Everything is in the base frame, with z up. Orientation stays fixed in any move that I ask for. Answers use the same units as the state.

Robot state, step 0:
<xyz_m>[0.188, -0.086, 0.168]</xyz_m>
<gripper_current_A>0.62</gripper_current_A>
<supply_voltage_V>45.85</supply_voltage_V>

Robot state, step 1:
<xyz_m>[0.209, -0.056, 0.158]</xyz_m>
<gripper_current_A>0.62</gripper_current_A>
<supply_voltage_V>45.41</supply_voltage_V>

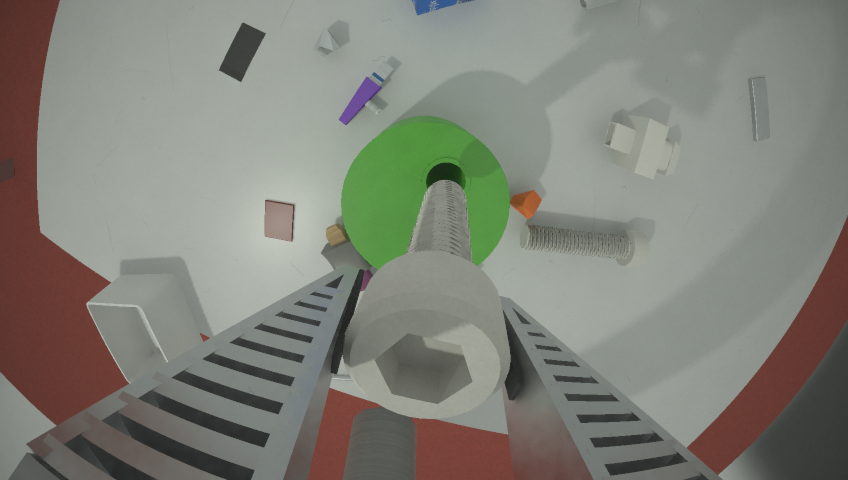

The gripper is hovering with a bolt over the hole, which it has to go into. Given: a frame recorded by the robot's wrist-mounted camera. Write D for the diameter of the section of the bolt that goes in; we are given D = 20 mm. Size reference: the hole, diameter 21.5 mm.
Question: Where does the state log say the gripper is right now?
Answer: [0.209, -0.056, 0.158]
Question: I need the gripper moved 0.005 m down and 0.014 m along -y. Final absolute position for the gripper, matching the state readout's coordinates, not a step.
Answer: [0.209, -0.070, 0.153]
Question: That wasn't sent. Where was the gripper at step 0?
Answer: [0.188, -0.086, 0.168]
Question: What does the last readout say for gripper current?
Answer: 0.62 A
